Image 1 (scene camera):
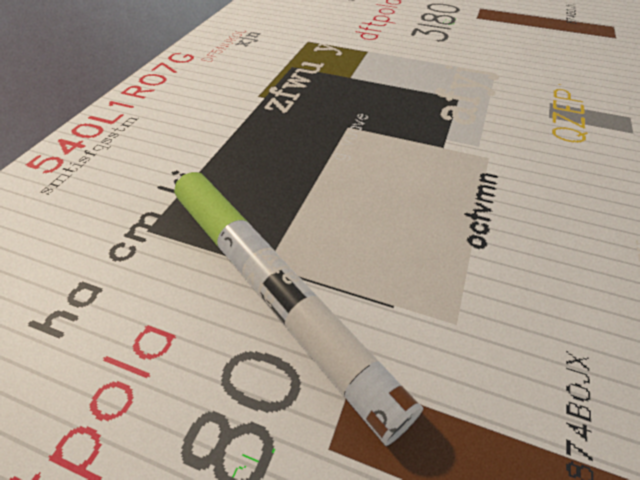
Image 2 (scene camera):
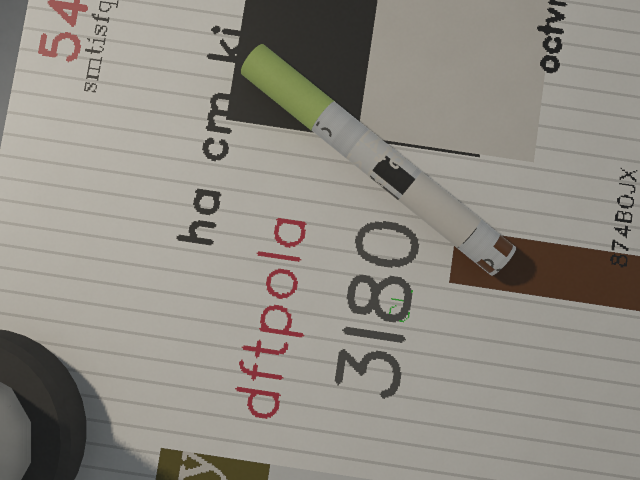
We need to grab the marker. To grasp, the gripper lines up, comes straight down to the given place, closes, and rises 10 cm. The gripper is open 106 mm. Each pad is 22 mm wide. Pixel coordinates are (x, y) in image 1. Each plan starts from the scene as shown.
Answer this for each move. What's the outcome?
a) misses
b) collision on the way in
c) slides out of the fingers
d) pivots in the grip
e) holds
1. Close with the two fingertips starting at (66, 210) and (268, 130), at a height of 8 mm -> a
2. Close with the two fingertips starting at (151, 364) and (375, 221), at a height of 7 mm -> e
